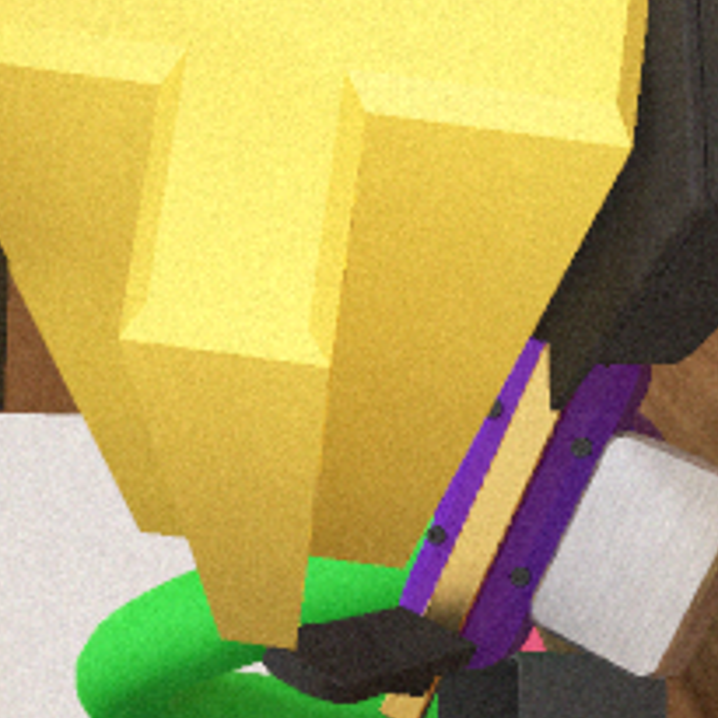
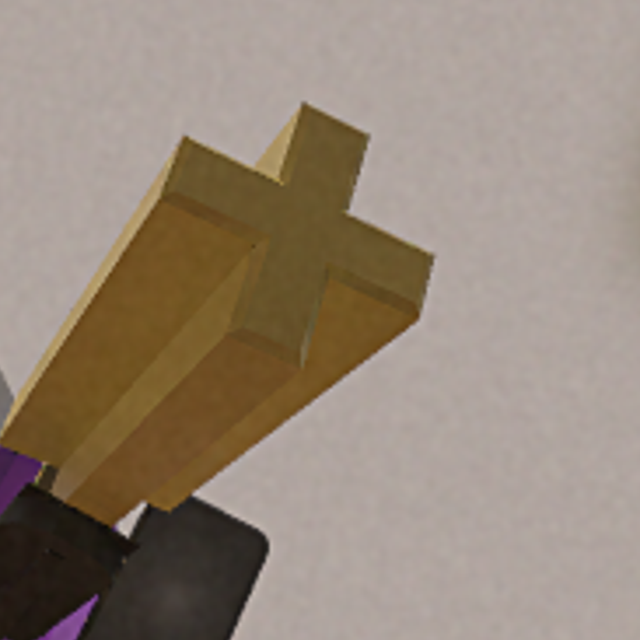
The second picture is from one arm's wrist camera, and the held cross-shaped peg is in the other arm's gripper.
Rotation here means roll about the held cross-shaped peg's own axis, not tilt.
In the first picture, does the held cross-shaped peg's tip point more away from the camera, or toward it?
away
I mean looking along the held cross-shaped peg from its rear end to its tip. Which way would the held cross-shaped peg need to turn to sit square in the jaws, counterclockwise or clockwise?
counterclockwise
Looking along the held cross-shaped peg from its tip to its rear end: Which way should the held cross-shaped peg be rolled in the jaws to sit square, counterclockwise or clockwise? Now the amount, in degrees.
clockwise, 8°
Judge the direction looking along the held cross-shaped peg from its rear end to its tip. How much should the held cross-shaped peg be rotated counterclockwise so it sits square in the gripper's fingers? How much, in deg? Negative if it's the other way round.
8
